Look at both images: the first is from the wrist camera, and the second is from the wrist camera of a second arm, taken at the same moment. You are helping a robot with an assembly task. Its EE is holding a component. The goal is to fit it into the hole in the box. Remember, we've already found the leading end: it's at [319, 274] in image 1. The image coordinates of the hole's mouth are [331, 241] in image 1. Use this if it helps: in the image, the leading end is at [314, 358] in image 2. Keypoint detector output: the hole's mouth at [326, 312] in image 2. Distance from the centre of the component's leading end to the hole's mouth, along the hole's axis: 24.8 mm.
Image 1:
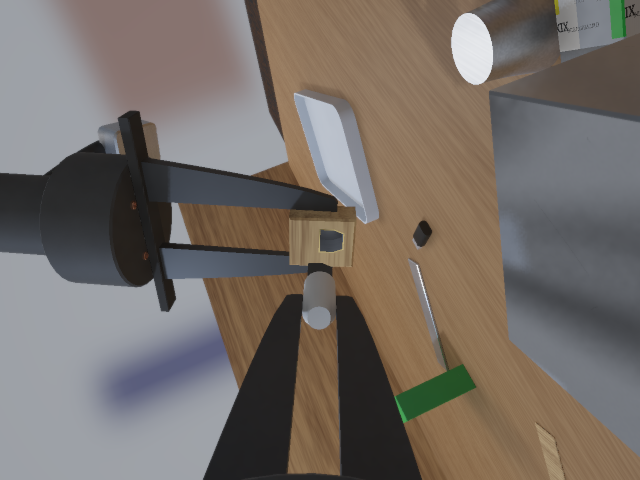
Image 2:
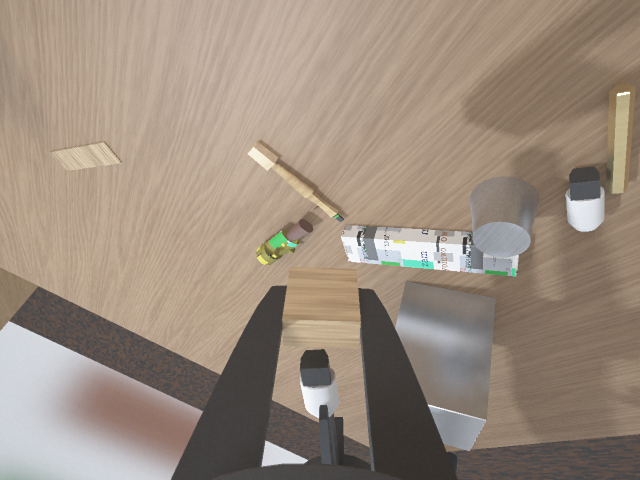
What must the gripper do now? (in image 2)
Swing the component's tail end 8.1° left, pivoting on its leading end. Shift the component 5 mm right and 6 mm away from the camera. Then guide it straight in.
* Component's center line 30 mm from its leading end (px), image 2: [321, 398]
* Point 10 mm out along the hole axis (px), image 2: [325, 328]
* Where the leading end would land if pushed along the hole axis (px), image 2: [315, 320]
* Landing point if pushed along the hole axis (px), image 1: [320, 248]

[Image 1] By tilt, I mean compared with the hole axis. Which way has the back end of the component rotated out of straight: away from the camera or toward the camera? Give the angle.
Toward the camera, 8.1°

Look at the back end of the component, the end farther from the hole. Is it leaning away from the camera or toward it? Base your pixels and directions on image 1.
Toward it
